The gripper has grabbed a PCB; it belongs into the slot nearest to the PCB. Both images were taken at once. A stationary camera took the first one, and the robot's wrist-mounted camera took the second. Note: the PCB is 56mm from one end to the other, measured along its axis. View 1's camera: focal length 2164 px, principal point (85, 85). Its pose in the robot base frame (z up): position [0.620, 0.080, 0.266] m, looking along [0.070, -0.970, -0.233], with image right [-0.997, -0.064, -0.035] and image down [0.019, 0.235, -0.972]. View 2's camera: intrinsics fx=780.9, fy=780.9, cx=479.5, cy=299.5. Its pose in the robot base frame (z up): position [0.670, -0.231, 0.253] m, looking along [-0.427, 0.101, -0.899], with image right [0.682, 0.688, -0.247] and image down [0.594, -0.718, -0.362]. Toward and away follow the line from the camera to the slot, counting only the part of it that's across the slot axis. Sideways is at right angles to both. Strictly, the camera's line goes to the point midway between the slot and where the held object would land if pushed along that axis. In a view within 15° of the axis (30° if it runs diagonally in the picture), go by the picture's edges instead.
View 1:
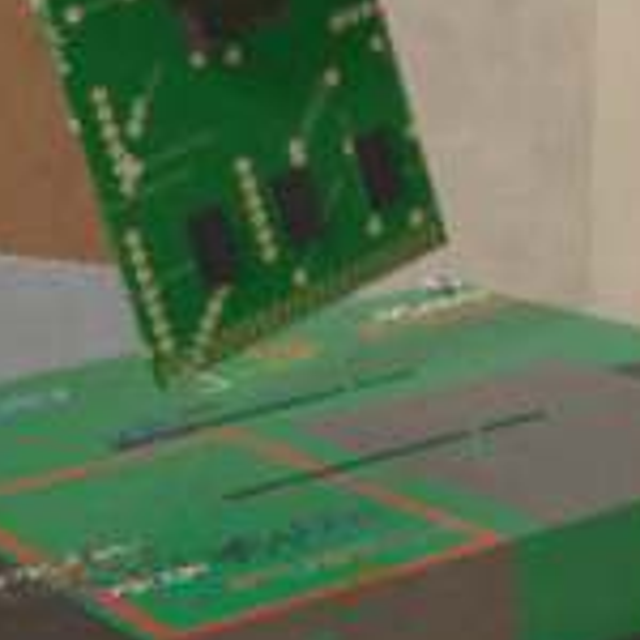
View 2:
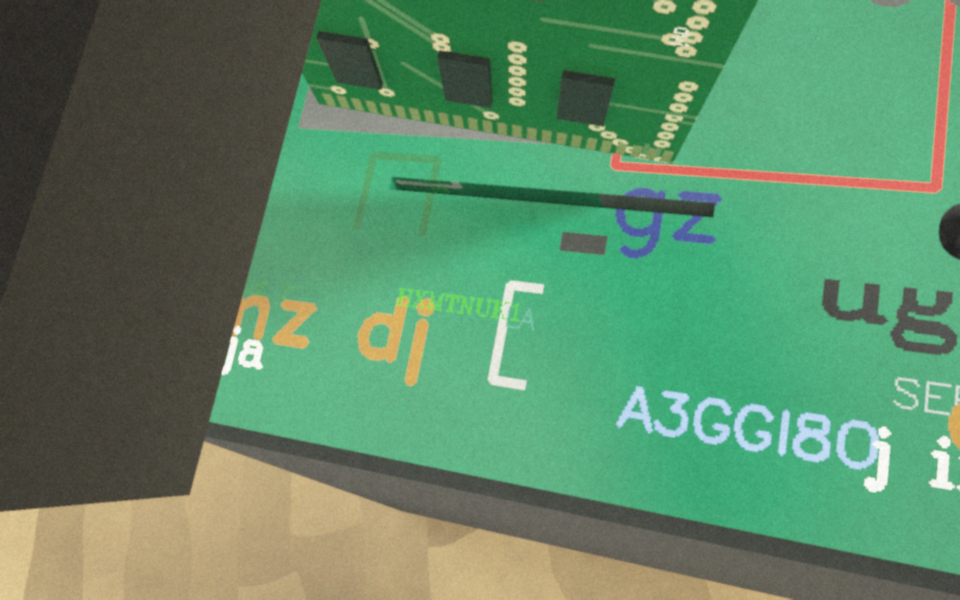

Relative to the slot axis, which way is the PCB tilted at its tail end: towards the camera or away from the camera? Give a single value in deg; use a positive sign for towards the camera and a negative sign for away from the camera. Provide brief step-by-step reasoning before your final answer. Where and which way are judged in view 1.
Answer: If it were straight, the PCB would be seen about 76° from end-on
It's seen about 69° from end-on
Its tail end leans 76 - 69 = 7° towards the camera, so its leading end points away from the camera
=> 7

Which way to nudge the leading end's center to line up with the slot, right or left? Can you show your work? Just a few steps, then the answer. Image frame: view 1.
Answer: Leading end at (308, 314), slot at (269, 408)
Gap along the axis ≈ 13.1 mm
Pushed straight in, it lands at (315, 407)
Its miss has a component of 46.2 px right
Scale that way ≈ 7.26 px/mm
Offset = 46.2 / 7.26 = 6.4 mm
=> left

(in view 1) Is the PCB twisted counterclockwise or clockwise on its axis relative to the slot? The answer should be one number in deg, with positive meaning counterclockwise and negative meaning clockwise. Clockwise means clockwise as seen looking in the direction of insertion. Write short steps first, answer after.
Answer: Across its leading end, its midline runs from (164, 389) to (443, 244)
Matched to the slot, that would run from (164, 389) to (442, 244)
So it's rolled about 0°
=> 0

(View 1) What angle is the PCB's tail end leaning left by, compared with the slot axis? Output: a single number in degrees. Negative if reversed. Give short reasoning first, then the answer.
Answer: Leading end at (308, 314)
30 mm back along its center line: (246, 112)
If it were straight, that would be at (290, 98)
The difference has a component of 44.8 px left
At about 7.45 px/mm, that's 44.8 / 7.45 = 6.0 mm
Its tail end leans asin(6.0 / 30) = 12° that way, so its leading end points right
=> 12

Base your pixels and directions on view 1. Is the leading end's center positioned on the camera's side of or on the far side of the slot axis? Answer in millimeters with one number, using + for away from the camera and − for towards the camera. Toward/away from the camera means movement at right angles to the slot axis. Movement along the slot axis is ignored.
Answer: -1.0
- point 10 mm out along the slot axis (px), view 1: (263, 338)
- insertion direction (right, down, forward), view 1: [0.09, 0.99, 0.13]
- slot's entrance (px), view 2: (541, 195)
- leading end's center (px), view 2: (493, 128)
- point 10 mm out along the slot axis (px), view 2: (527, 168)
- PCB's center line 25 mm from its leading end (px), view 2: (487, 28)
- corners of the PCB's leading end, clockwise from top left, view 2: (325, 95), (670, 152), (668, 163), (322, 105)
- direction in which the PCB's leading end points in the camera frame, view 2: [0.04, 0.21, 0.98]
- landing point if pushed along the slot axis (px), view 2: (515, 167)

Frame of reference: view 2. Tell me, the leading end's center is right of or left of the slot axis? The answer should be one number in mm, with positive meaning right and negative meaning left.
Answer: -1.4
